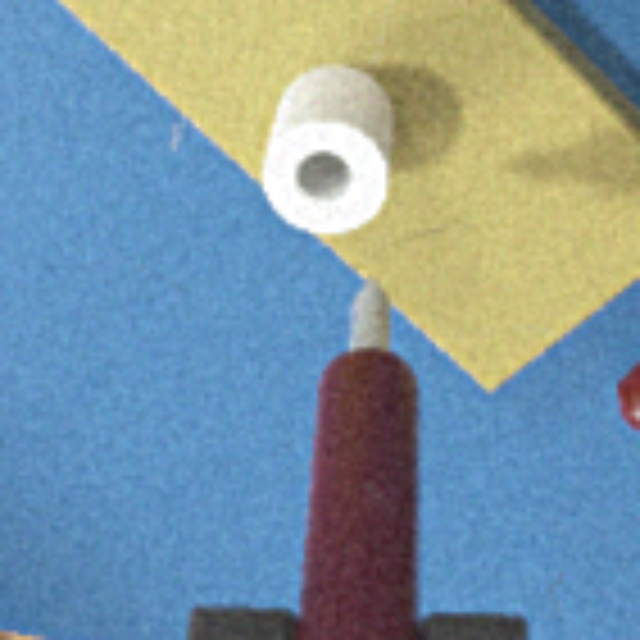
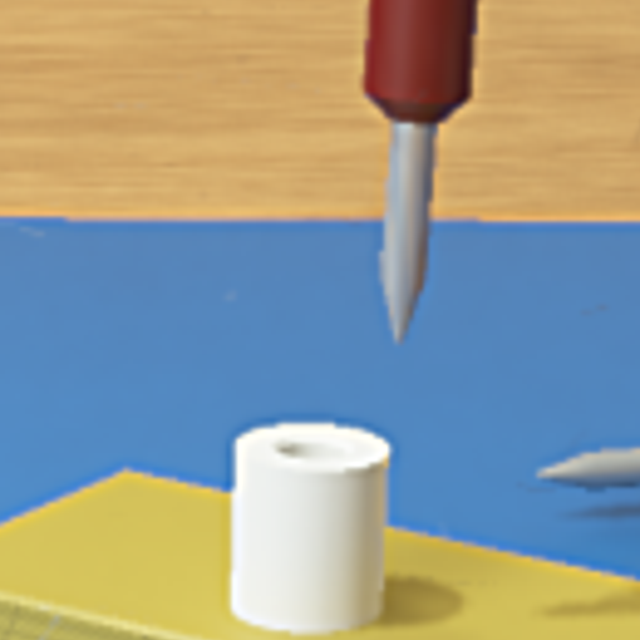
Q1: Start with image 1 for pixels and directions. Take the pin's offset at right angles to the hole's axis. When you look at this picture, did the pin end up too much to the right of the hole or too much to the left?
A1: right
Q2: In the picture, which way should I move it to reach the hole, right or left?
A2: left
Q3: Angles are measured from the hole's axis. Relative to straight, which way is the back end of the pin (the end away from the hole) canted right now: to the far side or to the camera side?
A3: Camera side
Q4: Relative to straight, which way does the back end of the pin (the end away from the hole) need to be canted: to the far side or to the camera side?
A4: Far side
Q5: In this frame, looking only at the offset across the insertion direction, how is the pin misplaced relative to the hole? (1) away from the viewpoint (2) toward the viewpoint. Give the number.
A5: 1
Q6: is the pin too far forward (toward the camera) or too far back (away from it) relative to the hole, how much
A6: too far back, 4.5 mm
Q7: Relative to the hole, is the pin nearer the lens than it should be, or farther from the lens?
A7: Farther
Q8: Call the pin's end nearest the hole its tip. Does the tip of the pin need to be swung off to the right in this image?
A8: Yes.
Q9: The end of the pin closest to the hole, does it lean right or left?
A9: It leans left.
